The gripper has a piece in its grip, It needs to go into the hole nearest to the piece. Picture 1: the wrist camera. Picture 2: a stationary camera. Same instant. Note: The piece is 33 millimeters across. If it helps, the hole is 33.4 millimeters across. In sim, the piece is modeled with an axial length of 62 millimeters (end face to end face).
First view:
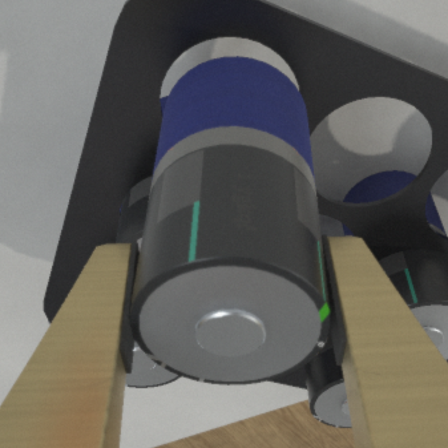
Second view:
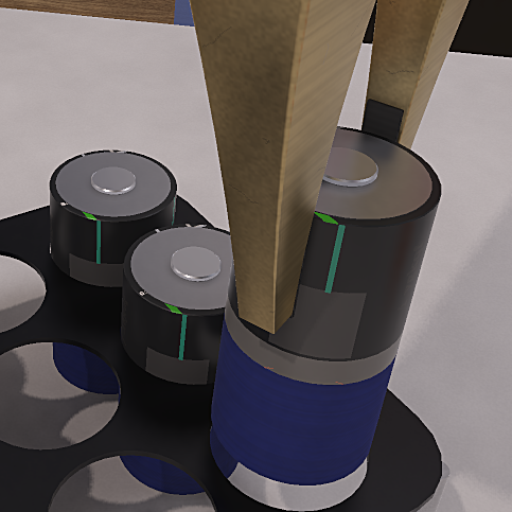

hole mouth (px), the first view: (230, 106)
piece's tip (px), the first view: (235, 124)
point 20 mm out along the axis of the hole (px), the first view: (232, 155)
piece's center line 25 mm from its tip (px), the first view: (233, 192)
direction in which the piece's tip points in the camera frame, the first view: [-0.01, -0.75, 0.66]
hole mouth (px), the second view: (288, 443)
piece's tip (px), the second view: (290, 422)
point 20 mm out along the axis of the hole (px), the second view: (301, 377)
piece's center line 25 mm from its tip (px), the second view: (309, 330)
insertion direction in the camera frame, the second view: [-0.04, 0.82, 0.56]
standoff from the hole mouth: 0.77 cm
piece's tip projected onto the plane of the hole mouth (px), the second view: (285, 446)
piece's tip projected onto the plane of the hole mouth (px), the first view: (234, 106)
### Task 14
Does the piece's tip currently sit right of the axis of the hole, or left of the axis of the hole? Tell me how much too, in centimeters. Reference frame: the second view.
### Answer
left, 0.04 cm
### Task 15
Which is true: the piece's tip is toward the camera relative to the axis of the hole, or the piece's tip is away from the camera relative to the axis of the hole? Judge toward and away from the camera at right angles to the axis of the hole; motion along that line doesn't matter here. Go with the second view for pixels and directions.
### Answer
toward
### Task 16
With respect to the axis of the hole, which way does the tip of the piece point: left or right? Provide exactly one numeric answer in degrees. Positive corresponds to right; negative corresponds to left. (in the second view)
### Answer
0
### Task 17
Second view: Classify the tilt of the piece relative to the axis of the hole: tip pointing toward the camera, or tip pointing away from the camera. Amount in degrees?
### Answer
toward, 2°
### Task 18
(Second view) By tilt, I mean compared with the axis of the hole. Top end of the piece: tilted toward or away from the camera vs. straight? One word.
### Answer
away
